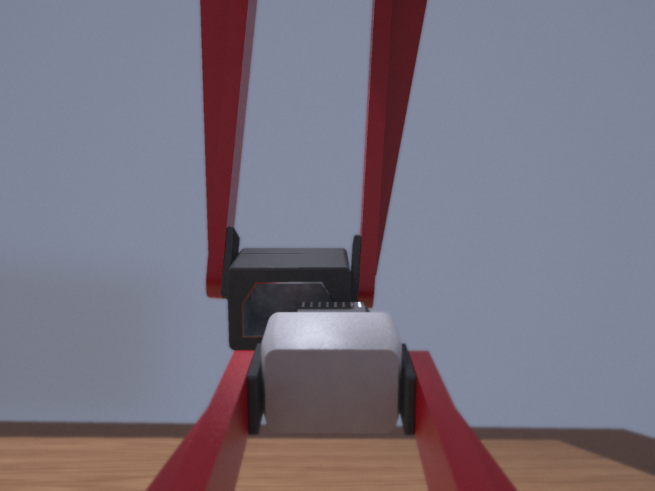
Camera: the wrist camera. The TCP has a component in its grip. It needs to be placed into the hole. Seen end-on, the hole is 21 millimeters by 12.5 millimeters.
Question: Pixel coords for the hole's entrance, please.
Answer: x=289, y=309
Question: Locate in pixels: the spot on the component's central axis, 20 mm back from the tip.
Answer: x=331, y=360
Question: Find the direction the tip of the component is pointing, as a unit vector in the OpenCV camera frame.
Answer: [0.01, -0.20, 0.98]
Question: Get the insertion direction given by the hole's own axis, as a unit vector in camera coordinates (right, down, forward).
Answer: [-0.01, -0.19, 0.98]
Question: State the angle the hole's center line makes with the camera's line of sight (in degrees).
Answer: 17
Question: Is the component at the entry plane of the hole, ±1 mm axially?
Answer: no
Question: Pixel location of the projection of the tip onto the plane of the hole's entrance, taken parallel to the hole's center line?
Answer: x=331, y=323
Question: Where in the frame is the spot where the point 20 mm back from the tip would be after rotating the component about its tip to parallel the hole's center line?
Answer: x=332, y=359
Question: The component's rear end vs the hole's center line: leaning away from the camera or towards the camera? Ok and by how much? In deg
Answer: 1 deg away
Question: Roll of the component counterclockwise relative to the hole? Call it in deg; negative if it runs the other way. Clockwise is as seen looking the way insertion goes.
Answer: 0
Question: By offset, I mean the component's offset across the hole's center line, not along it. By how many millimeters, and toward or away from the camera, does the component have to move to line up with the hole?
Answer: 2.6 mm toward the camera.
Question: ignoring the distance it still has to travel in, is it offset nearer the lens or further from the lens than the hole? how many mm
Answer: further from the lens, 2.6 mm
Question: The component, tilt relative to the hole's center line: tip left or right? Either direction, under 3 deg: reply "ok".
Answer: ok
